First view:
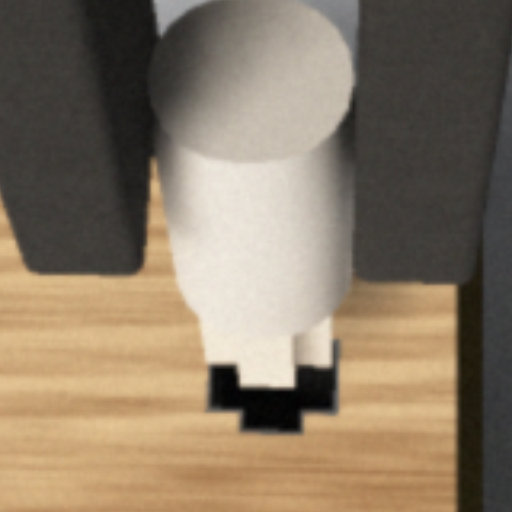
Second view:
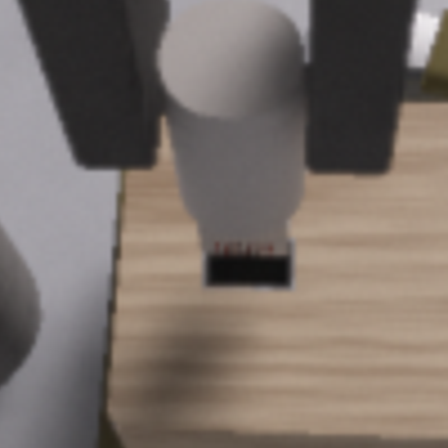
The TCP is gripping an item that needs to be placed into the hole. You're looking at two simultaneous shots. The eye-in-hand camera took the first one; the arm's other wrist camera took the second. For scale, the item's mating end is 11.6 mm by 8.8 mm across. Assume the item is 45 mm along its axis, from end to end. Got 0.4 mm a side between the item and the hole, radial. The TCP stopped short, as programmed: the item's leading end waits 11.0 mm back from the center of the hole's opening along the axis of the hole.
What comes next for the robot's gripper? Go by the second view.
It's lined up and straight, so slide it straight in.
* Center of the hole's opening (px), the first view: [273, 375]
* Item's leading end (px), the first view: [270, 332]
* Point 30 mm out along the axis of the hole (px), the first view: [262, 241]
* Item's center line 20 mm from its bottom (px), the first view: [262, 237]
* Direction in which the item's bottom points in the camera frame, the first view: [0.02, 0.36, 0.93]
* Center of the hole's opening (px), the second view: [248, 262]
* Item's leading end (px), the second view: [246, 231]
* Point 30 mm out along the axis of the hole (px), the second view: [241, 171]
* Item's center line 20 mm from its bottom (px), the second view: [240, 166]
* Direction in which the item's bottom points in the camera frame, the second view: [0.02, 0.36, 0.93]
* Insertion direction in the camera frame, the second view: [0.01, 0.36, 0.93]
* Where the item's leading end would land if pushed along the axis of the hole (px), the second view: [248, 261]
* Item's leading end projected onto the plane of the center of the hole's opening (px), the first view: [273, 377]
